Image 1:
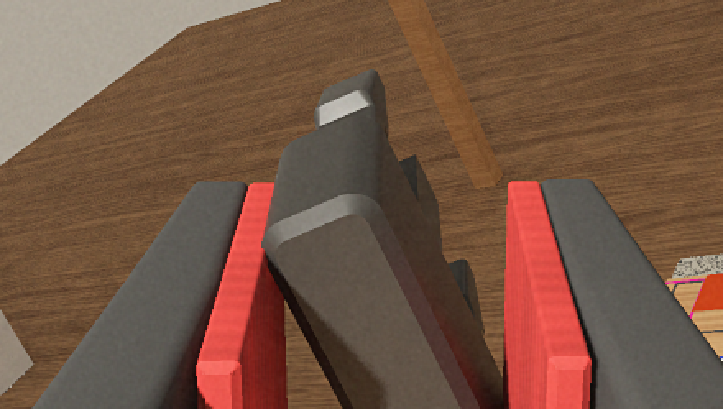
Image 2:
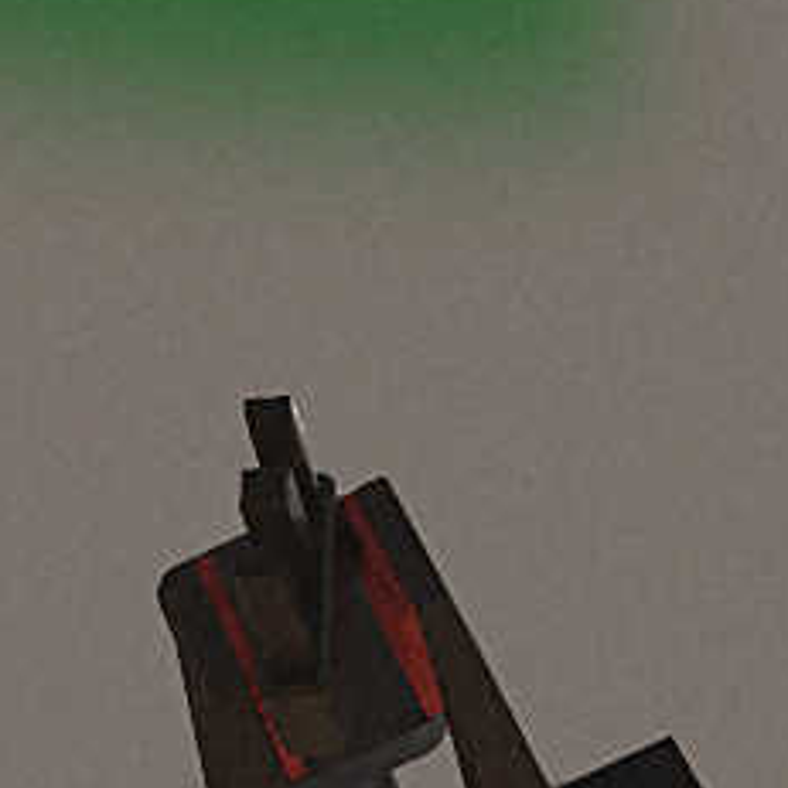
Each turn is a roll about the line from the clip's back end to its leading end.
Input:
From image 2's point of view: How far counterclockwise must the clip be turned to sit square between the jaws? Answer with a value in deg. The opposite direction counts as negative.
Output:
24
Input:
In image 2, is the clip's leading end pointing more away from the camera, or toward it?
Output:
Toward
